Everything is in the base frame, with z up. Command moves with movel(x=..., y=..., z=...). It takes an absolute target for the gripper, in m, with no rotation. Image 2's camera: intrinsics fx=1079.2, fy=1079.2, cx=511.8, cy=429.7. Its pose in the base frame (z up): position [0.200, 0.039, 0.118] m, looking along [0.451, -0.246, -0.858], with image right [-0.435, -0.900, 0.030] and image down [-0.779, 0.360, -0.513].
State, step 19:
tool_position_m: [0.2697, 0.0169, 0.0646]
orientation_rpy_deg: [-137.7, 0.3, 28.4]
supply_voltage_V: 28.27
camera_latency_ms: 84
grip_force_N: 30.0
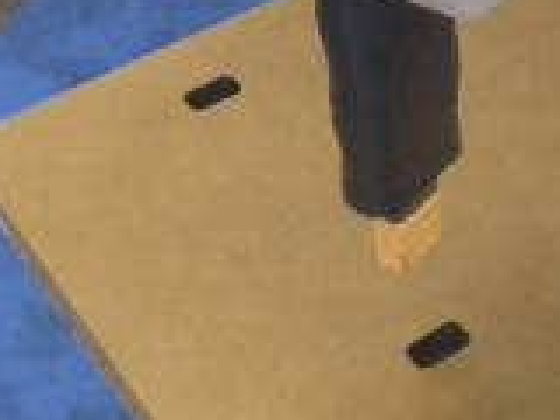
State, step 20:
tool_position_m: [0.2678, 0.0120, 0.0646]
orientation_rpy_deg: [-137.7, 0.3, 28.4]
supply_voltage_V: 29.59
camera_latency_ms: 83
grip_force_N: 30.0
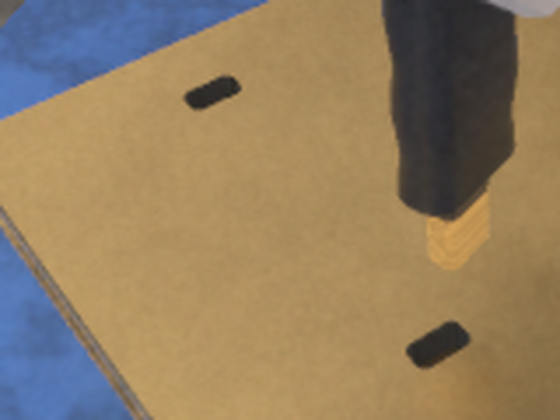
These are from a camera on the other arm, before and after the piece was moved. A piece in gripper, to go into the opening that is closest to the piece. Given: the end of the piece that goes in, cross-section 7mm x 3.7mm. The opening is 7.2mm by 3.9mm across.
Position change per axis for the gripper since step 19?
[-0.0019, -0.0049, 0.0000]
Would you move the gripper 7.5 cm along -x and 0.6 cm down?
movel(x=0.1928, y=0.0120, z=0.0586)
